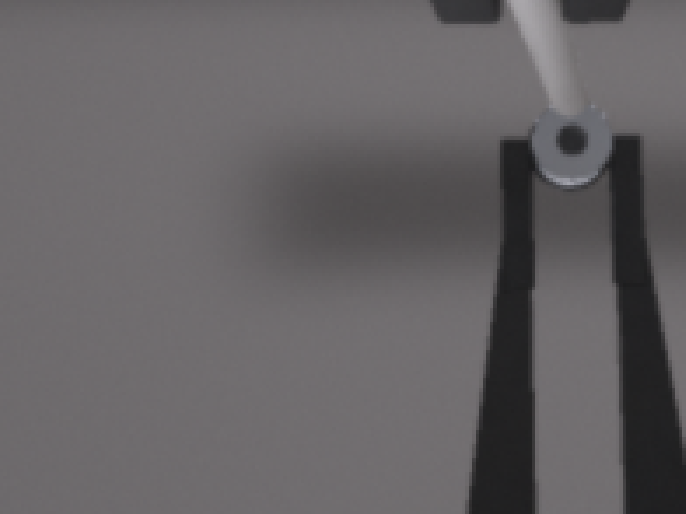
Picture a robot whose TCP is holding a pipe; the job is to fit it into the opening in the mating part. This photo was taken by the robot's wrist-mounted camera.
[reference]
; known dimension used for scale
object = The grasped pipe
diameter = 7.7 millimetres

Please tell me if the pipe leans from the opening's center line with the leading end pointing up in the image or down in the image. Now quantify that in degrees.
down, 3°

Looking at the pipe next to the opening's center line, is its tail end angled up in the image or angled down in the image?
up

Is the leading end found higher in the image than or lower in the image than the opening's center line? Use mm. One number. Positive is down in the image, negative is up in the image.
-2.0

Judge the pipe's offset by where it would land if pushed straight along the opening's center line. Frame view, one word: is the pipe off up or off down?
up
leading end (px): (569, 98)
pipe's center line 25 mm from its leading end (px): (561, 72)
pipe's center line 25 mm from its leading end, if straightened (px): (573, 80)
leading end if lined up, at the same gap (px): (583, 108)
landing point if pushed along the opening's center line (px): (562, 132)
